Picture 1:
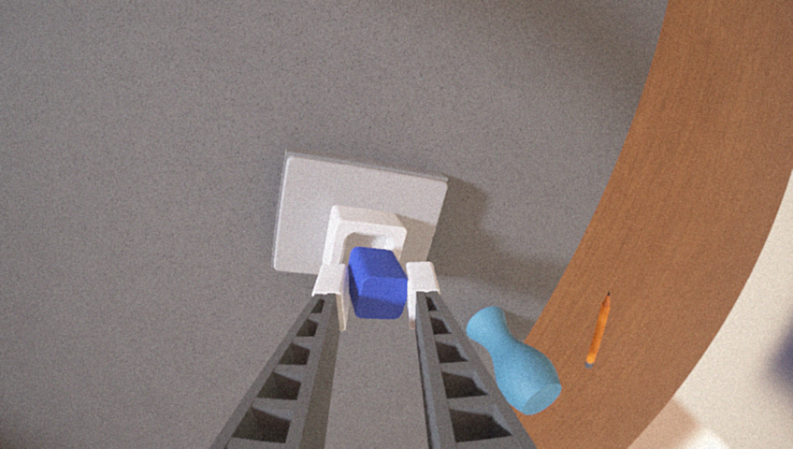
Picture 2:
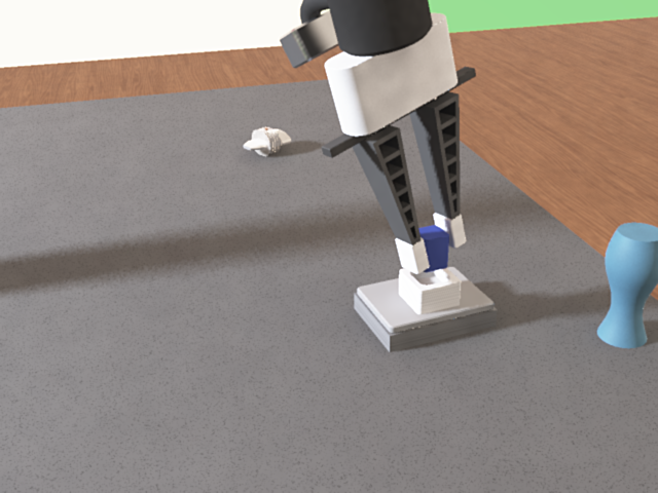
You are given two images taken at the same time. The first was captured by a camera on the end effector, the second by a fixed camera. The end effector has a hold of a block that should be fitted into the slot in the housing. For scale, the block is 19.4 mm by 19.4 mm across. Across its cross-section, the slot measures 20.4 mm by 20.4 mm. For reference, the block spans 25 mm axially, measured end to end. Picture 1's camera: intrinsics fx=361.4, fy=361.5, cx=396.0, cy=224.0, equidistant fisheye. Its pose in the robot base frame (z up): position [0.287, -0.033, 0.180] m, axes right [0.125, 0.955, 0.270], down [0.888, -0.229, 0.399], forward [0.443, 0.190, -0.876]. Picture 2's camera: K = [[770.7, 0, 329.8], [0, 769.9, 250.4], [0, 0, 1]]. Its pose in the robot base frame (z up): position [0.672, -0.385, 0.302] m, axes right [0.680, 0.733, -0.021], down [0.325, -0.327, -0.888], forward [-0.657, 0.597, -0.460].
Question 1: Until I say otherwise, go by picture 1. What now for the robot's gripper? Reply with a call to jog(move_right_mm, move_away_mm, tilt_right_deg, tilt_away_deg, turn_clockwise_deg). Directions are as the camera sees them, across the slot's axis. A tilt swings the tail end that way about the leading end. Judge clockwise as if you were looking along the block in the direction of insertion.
jog(0.4, -0.1, 0, 0, 0)
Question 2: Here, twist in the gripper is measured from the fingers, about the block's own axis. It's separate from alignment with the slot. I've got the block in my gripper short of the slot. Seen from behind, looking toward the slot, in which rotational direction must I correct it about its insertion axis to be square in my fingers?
Counter-clockwise
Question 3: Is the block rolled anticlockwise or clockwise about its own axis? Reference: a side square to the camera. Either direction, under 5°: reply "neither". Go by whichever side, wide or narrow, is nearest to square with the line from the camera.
Clockwise
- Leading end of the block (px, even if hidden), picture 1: (369, 267)
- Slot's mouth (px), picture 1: (366, 256)
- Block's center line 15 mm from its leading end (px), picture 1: (377, 285)
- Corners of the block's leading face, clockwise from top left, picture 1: (352, 246), (393, 250), (384, 285), (345, 283)
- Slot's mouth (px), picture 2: (429, 275)
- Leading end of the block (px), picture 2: (430, 264)
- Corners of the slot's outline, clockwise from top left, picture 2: (410, 271), (435, 266), (450, 279), (423, 284)
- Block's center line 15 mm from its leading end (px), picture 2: (431, 245)
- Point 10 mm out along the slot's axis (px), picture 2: (430, 262)
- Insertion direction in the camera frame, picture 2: [0.02, 0.89, 0.46]
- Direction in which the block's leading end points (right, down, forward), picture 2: [0.02, 0.89, 0.46]
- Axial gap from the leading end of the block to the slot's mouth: 8.7 mm
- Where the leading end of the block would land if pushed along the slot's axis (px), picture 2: (429, 275)
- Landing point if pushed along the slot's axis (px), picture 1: (365, 257)
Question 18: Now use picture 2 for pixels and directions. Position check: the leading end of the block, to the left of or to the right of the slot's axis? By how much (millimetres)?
Left, 0.2 mm
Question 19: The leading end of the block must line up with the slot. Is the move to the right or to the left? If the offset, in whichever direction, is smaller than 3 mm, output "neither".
neither
